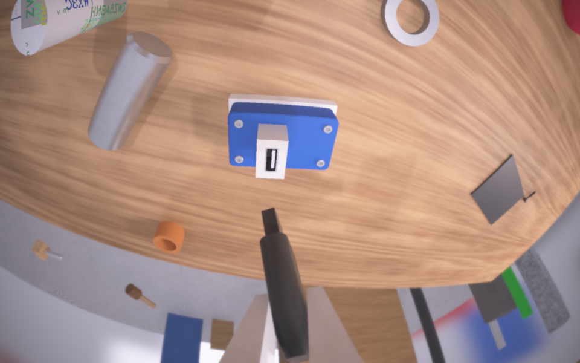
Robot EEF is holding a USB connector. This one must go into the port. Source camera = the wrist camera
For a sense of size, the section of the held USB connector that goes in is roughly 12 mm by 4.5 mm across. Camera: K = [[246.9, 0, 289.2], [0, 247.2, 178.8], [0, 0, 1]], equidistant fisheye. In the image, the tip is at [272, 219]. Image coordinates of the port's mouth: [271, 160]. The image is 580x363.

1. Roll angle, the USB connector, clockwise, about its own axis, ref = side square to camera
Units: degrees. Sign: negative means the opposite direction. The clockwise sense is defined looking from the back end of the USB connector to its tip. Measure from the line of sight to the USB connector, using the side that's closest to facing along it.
-7
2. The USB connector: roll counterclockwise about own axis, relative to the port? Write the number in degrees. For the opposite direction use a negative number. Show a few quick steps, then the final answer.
Across its tip, its midline runs from [265, 221] to [278, 217]
Matched to the port, that would run from [265, 220] to [278, 219]
So it's rolled about 18° counterclockwise
Answer: 18
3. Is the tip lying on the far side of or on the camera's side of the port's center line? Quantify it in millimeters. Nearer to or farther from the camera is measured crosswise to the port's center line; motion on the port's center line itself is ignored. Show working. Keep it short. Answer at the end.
Tip at [272, 219], port at [271, 160]
Gap along the axis ≈ 36.2 mm
Pushed straight in, it lands at [271, 158]
Its miss has a component of 1.7 px towards the camera
Scale that way ≈ 1.83 px/mm
Offset = 1.7 / 1.83 = 0.9 mm
Answer: 0.9 mm to the camera's side
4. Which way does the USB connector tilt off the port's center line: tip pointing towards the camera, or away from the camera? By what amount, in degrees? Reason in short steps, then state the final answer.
If it were straight, the USB connector would be seen about 49° from end-on
It's seen about 50° from end-on
Its back end leans 50 - 49 = 1° away from the camera, so its tip points towards the camera
Answer: 1° towards
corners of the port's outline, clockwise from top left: [266, 148], [277, 149], [275, 171], [265, 170]
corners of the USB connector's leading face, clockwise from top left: [260, 210], [274, 206], [282, 228], [270, 231]
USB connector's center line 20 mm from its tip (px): [282, 271]
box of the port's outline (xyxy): [265, 148, 277, 171]
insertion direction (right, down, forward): [-0.06, -0.63, 0.77]
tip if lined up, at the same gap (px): [272, 221]
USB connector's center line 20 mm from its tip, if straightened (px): [273, 271]
